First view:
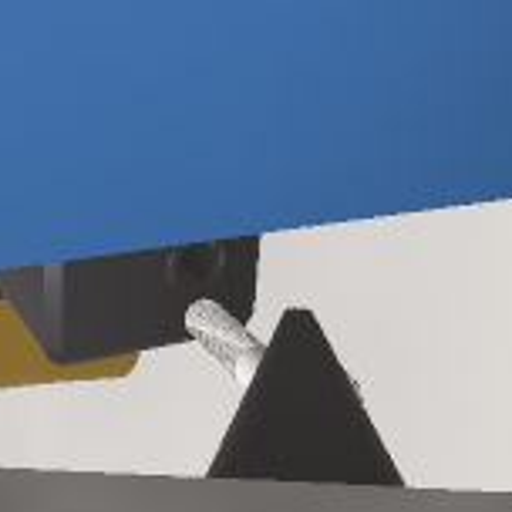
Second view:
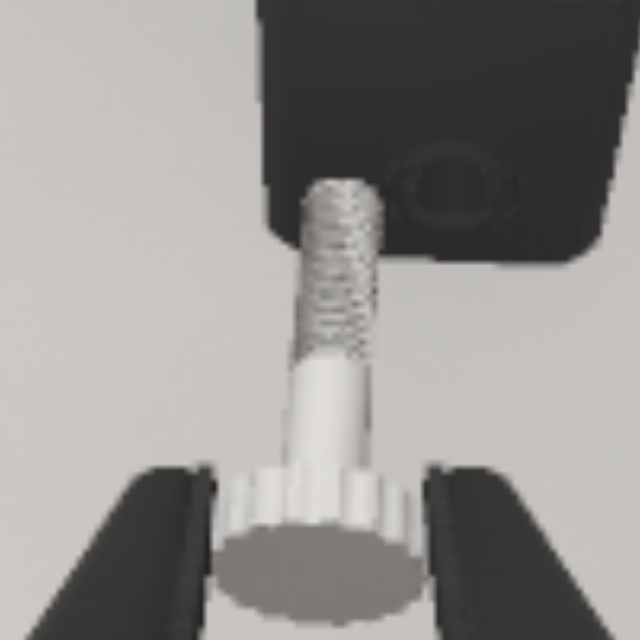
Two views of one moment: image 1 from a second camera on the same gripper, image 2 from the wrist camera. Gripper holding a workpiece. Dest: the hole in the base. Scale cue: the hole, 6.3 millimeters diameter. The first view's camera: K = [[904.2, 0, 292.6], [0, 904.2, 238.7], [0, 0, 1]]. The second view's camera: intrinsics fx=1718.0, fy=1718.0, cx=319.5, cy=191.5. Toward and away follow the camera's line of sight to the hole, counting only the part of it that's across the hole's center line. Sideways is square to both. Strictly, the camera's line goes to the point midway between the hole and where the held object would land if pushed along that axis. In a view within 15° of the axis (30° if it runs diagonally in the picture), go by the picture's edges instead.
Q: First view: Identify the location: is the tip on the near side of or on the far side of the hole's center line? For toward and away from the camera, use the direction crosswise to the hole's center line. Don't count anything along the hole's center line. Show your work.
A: The first view: tip at (201, 315), hole at (201, 261)
The second view: tip at (342, 202), hole at (452, 197)
Let g be the gap along the axis, d the offset away from the first view's camera, and s the offset downward in the first view
s ≈ 6.0 mm
In the first view it looks 5.1 mm out along the axis: 0.58 g + 0.81 d - 0.03 s = 5.1
In the second view it looks -8.3 mm across the axis (right is positive): -0.73 d - 0.68 s = -8.3
Solving: g = 1.0 mm, d = 5.8 mm
Final answer: far side
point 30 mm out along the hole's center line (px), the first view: (314, 354)
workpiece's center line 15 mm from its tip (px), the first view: (250, 362)
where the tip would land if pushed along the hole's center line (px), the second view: (343, 191)
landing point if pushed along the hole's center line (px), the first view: (198, 312)
